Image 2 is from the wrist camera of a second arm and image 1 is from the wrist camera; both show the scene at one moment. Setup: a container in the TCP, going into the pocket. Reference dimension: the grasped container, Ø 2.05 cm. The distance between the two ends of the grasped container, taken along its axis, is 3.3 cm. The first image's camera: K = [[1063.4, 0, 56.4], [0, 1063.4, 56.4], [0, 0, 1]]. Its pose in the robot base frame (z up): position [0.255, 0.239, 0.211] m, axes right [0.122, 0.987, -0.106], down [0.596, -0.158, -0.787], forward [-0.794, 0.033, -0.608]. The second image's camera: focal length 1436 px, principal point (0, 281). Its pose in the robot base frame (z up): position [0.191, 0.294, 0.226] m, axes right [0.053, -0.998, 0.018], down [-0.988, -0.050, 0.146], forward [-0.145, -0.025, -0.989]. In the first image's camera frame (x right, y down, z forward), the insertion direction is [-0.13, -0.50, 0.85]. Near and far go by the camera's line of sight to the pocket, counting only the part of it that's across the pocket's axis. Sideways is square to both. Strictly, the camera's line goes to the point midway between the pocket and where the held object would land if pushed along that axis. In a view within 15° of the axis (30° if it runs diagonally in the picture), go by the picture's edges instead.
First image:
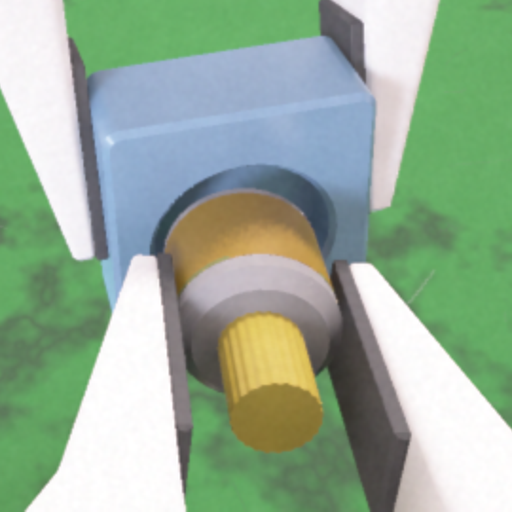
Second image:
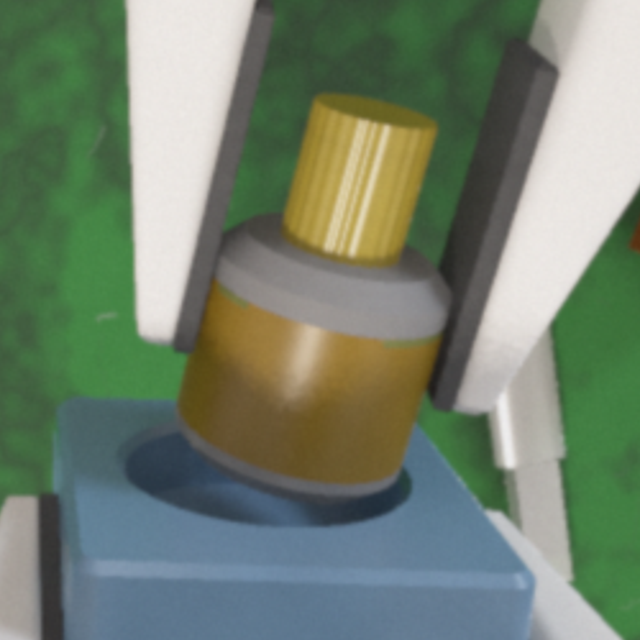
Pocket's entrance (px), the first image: (243, 242)
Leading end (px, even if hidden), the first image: (237, 243)
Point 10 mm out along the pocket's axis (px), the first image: (265, 292)
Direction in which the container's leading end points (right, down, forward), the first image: [0.02, -0.43, 0.90]
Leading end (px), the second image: (280, 456)
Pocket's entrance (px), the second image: (262, 466)
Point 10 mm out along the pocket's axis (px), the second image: (270, 363)
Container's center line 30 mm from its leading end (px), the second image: (367, 141)
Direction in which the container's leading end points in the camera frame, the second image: [-0.18, 0.92, 0.35]
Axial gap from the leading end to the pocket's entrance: 1.6 mm
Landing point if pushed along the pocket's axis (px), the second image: (279, 473)
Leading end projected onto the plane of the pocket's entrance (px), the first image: (234, 236)

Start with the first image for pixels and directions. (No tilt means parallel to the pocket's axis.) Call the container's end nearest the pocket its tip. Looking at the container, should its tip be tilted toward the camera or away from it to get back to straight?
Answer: toward

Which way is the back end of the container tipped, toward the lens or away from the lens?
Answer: Toward the lens

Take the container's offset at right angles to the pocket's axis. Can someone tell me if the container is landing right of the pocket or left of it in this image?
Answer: It's landing left of it.

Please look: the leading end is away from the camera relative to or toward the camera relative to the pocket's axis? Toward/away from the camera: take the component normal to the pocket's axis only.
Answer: Toward

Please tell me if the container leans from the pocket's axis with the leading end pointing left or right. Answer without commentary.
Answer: Right

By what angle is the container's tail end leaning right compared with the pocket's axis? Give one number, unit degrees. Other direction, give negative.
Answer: -6
